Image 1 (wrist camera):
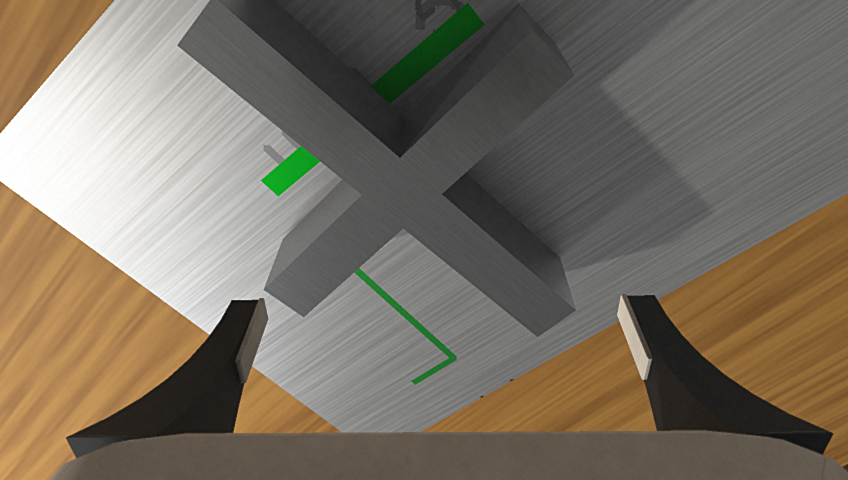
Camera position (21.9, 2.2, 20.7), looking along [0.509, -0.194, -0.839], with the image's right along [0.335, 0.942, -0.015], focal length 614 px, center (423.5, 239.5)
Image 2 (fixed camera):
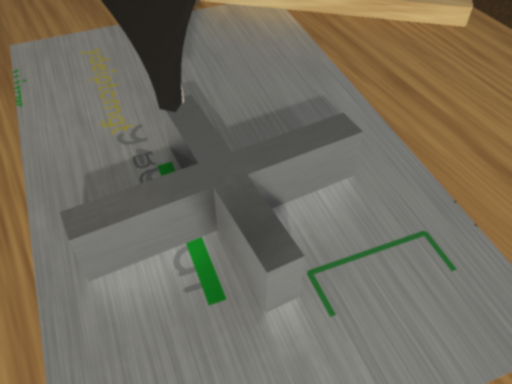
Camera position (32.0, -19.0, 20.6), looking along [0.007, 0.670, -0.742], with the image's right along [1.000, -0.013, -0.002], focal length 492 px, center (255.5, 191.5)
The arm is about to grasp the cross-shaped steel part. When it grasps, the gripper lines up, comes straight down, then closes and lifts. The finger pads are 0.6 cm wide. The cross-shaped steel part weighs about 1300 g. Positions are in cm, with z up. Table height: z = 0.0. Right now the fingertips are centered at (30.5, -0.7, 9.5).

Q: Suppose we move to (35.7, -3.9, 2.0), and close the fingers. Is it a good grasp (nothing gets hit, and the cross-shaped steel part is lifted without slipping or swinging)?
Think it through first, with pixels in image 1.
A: Open fingertips: (299, 302) and (509, 300)
Their height above the table: 2.0 cm
Way in: a finger hits the cross-shaped steel part at (514, 318).
Answer: No.

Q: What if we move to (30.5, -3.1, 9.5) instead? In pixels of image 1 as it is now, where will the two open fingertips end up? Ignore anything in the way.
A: (176, 332) and (516, 329)

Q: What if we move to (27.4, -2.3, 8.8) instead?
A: (143, 204) and (510, 198)

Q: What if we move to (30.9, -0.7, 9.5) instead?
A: (273, 319) and (621, 315)

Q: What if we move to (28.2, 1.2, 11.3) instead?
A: (273, 253) and (721, 247)

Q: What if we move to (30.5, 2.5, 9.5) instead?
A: (393, 272) and (763, 267)

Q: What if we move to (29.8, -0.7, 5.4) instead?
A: (287, 198) and (577, 193)
